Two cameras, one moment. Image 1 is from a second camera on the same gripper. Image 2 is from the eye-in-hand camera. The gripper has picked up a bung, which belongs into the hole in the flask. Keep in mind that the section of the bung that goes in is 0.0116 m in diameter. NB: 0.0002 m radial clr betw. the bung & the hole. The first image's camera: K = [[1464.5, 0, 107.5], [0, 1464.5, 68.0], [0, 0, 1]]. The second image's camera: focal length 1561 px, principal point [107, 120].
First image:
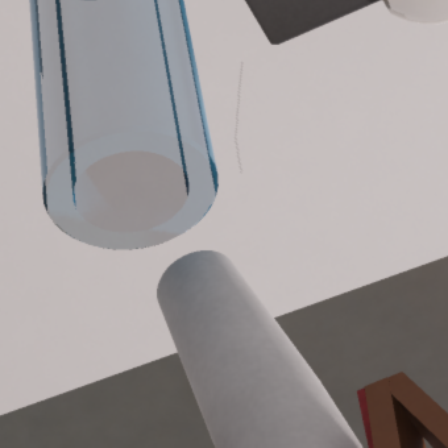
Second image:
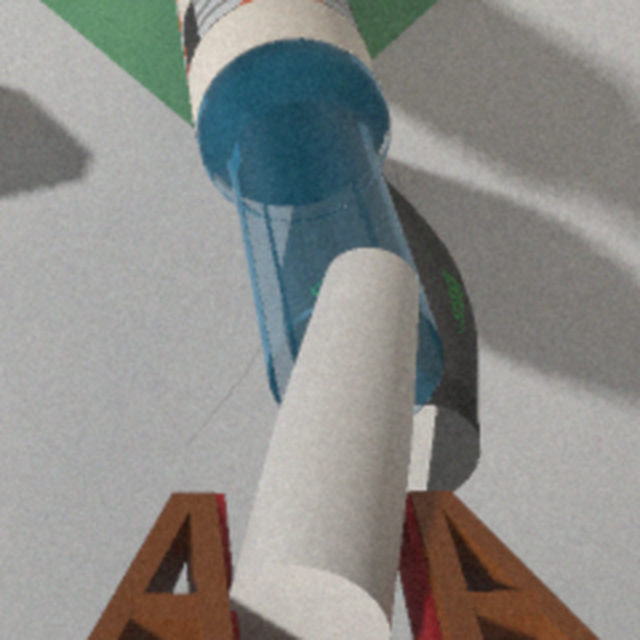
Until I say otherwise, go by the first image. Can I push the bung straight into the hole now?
No. Swing the bung's tail end 12° left and 11° away from the camera, pivoting on its tip. Shift the bung 5.4 mm left and 11.6 mm towards the camera. Then slide it straight in.
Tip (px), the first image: [197, 285]
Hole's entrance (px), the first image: [131, 192]
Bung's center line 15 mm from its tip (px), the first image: [247, 376]
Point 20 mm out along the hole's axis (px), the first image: [151, 349]
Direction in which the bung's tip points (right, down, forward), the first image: [-0.27, -0.46, 0.85]
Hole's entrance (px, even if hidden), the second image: [356, 369]
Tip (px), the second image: [372, 285]
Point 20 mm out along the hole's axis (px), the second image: [392, 504]
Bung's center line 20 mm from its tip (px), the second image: [344, 428]
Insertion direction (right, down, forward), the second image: [-0.02, -0.47, 0.88]
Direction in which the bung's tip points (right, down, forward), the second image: [0.25, -0.53, 0.81]
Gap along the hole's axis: 3.7 mm
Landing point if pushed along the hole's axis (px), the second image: [365, 264]
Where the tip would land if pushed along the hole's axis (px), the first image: [192, 259]
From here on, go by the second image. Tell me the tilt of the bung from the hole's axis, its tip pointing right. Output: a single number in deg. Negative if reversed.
17
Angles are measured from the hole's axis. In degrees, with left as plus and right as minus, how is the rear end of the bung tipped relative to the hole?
+17°
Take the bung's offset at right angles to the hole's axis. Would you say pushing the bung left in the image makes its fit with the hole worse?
No
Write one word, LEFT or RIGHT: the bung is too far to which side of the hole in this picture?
RIGHT
